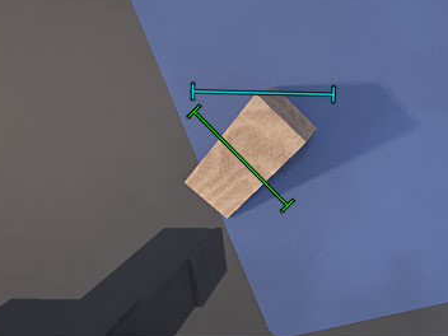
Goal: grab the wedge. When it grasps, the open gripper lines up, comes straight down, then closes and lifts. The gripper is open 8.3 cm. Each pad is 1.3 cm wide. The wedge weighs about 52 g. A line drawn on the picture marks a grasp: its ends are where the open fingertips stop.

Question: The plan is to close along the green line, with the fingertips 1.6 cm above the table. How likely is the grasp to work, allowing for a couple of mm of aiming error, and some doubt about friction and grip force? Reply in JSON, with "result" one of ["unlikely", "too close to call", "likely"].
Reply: {"result": "likely"}
